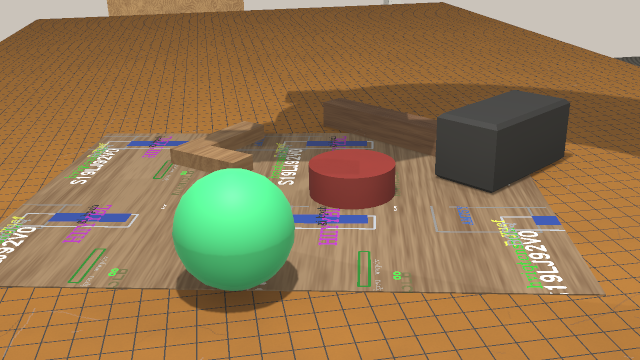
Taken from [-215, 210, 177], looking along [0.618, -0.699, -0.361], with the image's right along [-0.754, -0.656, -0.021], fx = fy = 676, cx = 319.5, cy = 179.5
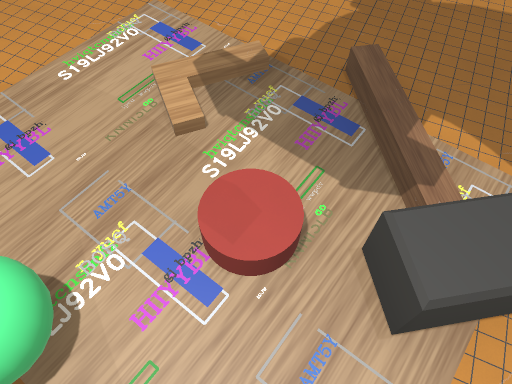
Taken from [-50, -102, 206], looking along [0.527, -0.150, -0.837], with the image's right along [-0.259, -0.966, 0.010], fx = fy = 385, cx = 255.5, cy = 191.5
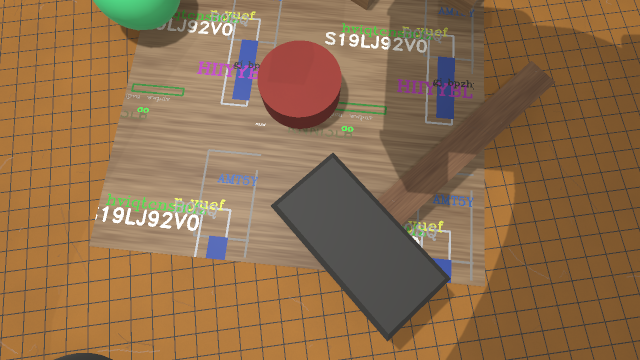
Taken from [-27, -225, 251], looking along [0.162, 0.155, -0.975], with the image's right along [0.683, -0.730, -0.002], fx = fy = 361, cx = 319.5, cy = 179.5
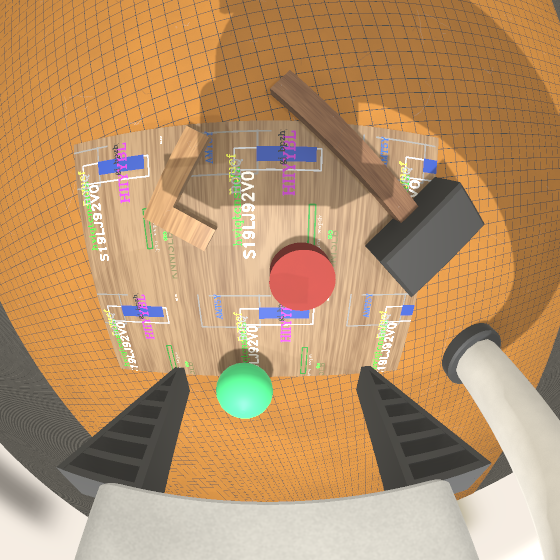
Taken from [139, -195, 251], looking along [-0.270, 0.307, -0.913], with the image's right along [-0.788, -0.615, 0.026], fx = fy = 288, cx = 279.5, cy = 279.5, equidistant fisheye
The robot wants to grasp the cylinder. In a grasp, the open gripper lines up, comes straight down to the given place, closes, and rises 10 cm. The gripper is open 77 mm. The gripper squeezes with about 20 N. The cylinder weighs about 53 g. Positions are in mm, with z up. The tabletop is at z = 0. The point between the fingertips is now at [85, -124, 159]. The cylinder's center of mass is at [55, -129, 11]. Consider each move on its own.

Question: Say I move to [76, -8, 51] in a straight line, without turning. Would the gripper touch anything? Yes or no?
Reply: No

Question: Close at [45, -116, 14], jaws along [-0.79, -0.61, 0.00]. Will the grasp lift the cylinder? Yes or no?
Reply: Yes

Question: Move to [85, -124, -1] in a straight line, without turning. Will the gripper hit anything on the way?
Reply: Yes

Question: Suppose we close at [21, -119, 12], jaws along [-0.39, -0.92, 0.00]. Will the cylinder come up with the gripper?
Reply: No.

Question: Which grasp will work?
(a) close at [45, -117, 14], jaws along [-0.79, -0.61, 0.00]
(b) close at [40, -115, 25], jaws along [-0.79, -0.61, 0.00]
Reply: (a)

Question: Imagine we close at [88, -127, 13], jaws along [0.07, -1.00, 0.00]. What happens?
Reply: A finger catches its edge, and pushes it aside.

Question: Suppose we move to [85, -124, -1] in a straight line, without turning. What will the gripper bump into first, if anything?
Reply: The cylinder

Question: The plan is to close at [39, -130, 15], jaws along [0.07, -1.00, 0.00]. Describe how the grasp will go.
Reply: It's held firmly, and lifts cleanly.

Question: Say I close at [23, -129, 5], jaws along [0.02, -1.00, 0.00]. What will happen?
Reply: A finger hits the mallet on the way in.

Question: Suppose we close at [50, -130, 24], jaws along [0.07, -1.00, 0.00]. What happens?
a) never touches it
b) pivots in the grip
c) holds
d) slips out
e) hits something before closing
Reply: a
